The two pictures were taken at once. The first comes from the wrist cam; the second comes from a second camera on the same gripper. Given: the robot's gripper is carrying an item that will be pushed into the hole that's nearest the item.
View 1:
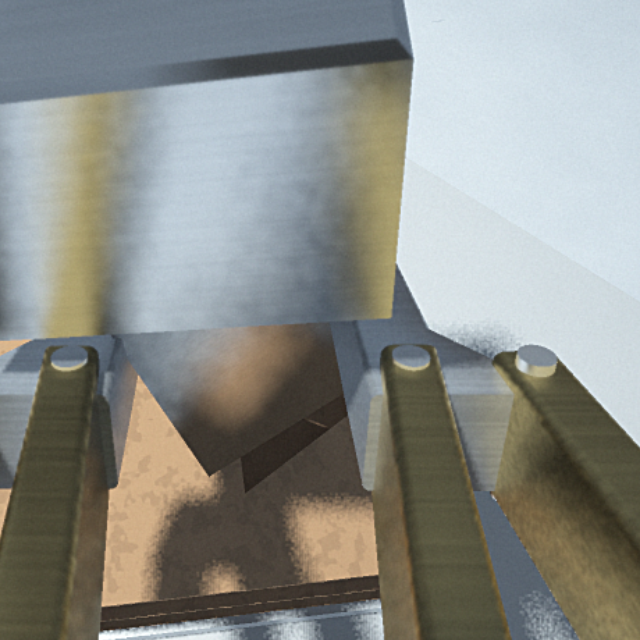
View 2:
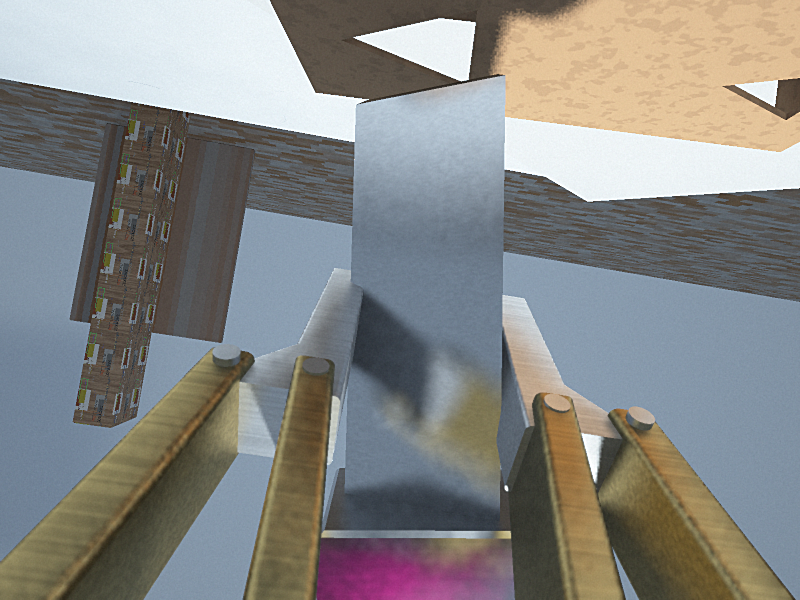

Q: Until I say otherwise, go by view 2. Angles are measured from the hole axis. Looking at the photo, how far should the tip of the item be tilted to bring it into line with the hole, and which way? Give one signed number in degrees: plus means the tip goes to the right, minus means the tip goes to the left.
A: 8°
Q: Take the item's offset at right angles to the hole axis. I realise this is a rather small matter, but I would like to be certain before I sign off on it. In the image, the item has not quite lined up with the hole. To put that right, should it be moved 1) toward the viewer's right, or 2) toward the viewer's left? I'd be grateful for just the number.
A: 2
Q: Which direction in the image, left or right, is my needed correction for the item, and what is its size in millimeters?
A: Left, 6.0 mm
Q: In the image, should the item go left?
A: Yes
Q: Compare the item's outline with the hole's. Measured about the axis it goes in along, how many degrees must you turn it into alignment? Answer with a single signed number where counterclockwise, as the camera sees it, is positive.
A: +7 degrees
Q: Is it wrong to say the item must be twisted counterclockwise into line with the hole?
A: No
